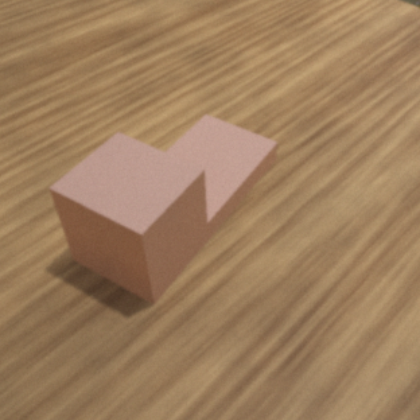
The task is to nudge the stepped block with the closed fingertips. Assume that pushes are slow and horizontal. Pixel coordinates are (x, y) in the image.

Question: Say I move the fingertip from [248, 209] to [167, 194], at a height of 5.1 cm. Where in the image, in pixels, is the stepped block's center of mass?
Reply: [160, 201]

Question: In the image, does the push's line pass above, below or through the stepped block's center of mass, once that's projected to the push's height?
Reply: Below it

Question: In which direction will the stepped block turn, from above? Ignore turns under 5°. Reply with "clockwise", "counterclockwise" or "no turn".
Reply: clockwise
